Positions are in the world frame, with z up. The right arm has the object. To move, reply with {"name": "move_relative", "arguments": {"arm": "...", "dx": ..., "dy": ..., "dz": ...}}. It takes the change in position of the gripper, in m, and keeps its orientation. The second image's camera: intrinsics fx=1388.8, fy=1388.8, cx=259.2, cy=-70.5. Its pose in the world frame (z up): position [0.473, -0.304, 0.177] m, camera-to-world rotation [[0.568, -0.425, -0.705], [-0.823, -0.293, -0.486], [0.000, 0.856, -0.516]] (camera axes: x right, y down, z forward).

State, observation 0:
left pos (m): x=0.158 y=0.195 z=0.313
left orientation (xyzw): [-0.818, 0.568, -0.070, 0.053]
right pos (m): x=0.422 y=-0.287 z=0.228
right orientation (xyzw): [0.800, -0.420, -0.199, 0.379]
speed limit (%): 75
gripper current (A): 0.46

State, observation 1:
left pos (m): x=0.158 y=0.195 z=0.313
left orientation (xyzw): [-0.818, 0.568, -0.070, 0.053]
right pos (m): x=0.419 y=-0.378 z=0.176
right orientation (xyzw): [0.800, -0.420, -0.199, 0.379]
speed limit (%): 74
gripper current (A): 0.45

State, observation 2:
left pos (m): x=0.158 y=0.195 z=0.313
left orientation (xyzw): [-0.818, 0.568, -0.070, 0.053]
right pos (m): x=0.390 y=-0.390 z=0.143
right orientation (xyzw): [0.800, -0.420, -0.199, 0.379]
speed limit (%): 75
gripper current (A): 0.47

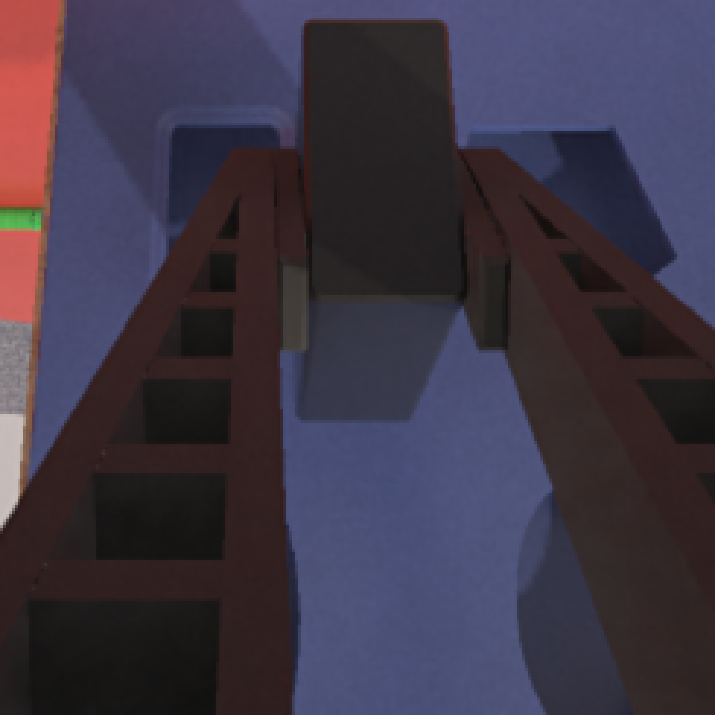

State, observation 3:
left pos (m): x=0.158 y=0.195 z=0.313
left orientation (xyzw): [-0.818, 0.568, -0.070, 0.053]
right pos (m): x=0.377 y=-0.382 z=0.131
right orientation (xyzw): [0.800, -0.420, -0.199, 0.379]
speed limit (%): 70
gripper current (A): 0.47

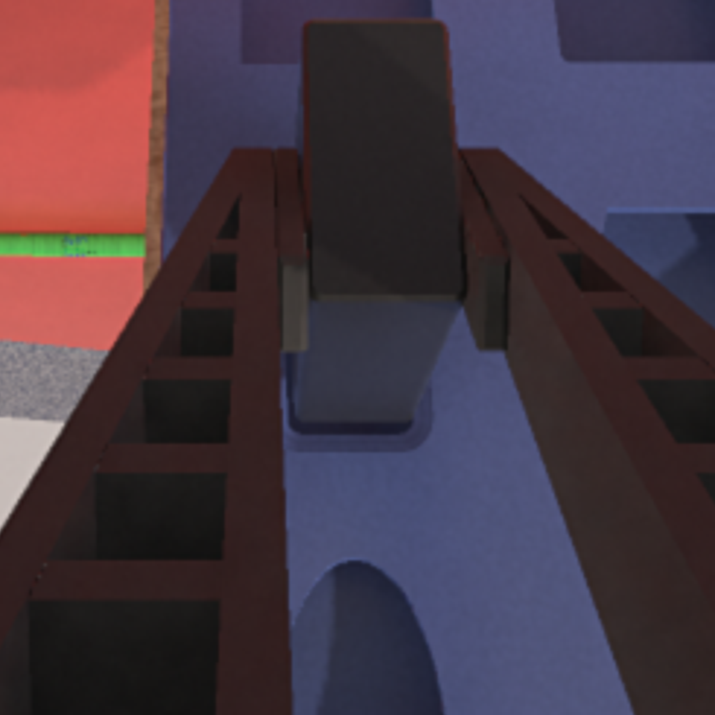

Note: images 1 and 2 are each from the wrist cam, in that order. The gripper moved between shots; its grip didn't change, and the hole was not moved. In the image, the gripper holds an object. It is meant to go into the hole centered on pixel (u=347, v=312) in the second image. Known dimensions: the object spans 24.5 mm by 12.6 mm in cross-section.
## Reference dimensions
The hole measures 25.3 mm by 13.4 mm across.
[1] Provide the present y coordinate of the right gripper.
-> -0.382 m
